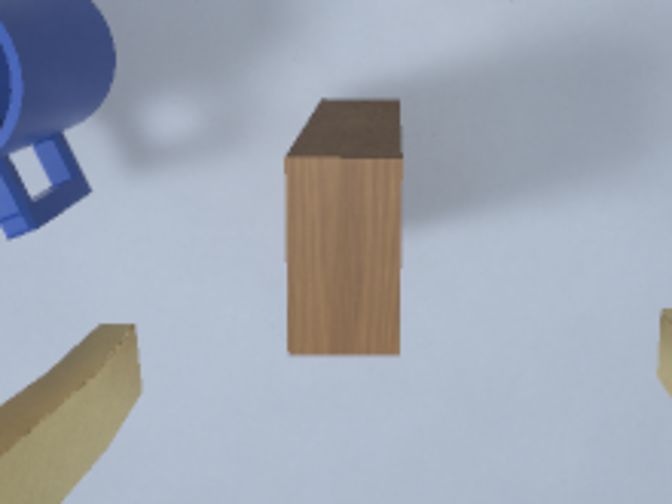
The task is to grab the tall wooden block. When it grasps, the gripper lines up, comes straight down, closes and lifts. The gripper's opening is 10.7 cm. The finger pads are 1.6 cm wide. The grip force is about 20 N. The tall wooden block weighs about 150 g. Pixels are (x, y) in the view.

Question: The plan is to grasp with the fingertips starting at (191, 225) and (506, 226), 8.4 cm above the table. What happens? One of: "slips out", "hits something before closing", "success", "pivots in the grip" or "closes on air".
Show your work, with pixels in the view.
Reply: Way in: clear.
The fingers overlap it by 3.1 cm from their tips.
Width at the pads: 3.3 cm
Once gripped, the pads press on it head-on.
Weight: about 150 g
Center of mass: (353, 204), 0.1 cm horizontally from the middle of where it's gripped
The pads can hold that.
Answer: success
